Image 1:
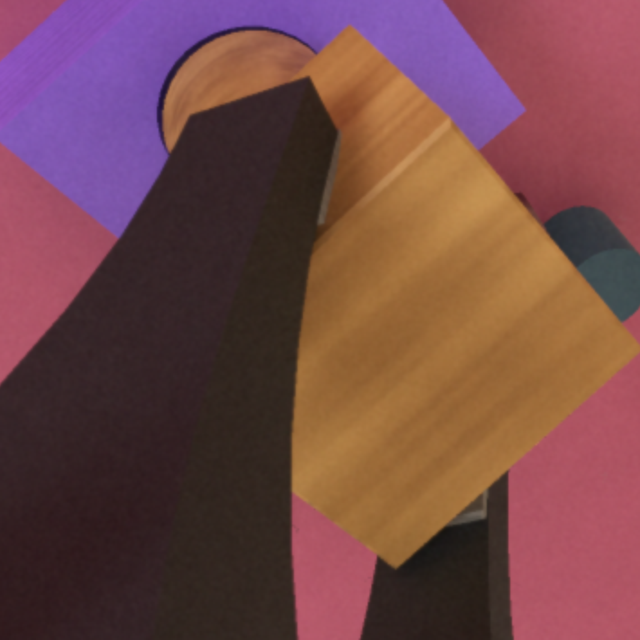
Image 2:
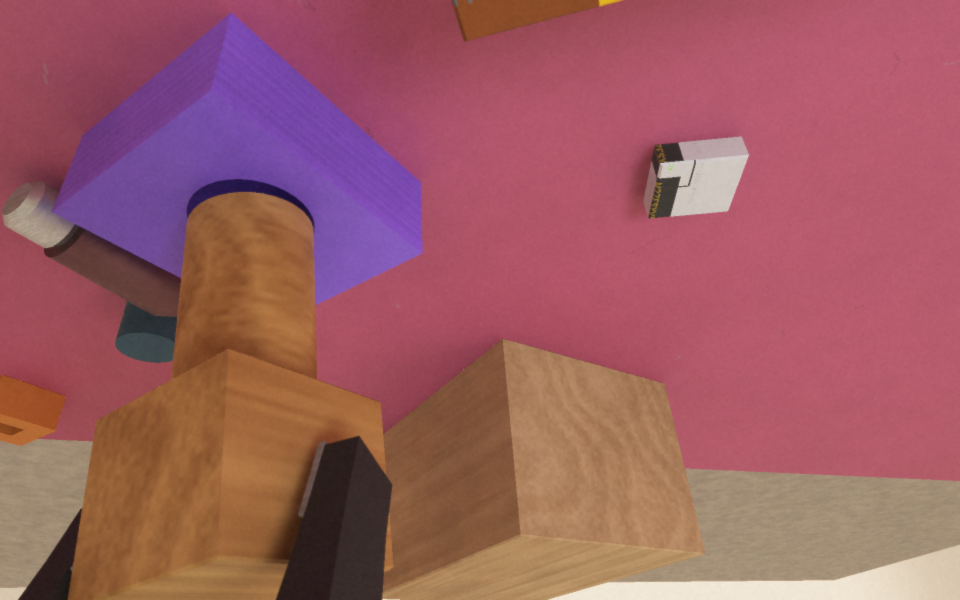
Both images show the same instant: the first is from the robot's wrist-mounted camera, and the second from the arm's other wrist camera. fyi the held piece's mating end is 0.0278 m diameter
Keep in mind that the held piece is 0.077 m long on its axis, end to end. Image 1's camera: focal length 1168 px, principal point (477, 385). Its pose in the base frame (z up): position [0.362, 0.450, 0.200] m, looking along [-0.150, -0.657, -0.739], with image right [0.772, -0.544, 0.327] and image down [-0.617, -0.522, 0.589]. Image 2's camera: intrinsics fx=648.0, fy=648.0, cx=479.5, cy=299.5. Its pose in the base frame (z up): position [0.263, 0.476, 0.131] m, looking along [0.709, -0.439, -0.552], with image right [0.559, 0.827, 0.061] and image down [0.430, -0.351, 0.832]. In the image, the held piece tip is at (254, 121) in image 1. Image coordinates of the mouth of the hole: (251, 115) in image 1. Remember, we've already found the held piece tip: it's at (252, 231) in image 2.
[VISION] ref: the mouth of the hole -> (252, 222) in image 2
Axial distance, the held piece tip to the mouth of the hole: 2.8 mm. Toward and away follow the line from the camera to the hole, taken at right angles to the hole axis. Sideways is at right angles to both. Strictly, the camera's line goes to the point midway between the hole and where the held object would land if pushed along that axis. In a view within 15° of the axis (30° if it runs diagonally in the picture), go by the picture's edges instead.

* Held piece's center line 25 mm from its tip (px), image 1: (295, 181)
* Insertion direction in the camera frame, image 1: [-0.33, -0.59, 0.74]
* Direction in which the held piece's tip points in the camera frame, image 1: [-0.37, -0.51, 0.78]
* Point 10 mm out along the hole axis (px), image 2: (246, 256)
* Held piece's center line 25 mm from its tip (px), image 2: (248, 325)
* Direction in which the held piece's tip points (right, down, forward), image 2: [-0.15, -0.85, 0.51]
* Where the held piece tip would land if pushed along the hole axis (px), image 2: (253, 222)
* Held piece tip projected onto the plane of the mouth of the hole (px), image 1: (251, 113)
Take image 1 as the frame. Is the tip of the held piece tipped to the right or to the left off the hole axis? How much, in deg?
4° left
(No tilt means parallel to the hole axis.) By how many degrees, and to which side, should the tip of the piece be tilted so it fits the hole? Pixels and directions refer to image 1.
4° to the right
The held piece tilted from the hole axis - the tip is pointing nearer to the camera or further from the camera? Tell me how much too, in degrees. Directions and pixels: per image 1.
4° further
